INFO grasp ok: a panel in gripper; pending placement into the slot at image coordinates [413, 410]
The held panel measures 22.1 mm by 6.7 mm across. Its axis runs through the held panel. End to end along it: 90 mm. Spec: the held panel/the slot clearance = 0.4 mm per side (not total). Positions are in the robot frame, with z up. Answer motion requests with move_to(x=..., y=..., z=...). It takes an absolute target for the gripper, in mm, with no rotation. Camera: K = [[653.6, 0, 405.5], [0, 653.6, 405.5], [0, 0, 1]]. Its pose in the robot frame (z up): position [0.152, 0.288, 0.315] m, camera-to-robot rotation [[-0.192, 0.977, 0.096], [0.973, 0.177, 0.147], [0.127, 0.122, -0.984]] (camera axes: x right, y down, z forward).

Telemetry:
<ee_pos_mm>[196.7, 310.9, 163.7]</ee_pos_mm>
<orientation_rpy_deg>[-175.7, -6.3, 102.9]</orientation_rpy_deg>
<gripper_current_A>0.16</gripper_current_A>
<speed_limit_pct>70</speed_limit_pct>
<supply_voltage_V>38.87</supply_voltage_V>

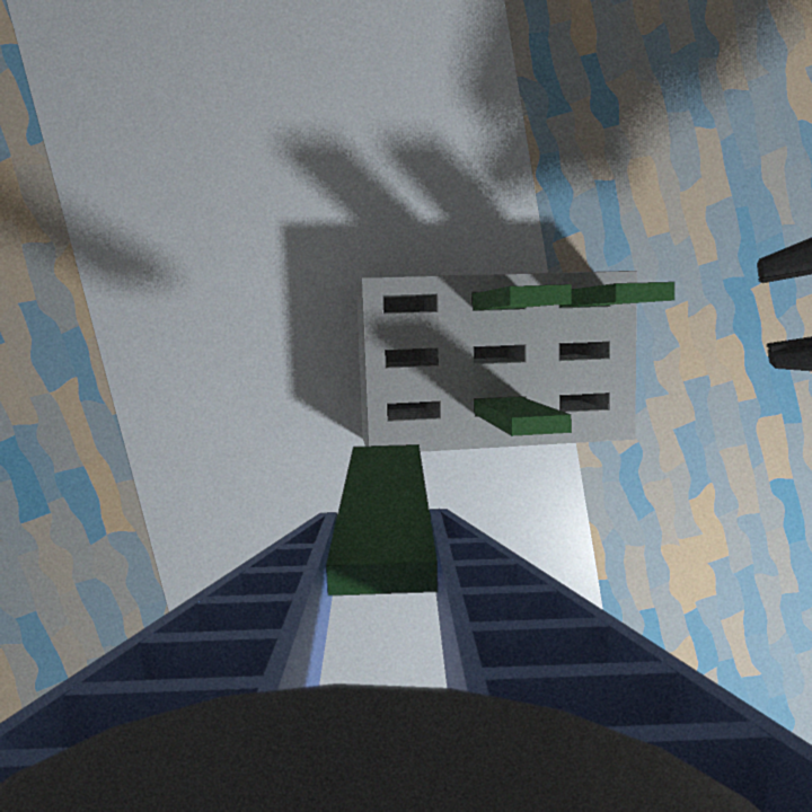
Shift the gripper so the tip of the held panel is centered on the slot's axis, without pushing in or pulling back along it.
move_to(x=186.9, y=327.0, z=163.7)
